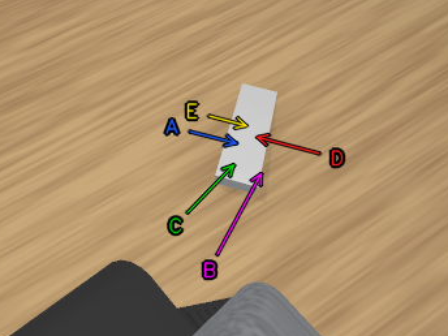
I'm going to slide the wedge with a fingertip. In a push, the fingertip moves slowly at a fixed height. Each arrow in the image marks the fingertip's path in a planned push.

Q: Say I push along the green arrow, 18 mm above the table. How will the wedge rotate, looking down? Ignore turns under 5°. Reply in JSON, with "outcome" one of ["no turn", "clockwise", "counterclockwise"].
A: {"outcome": "no turn"}
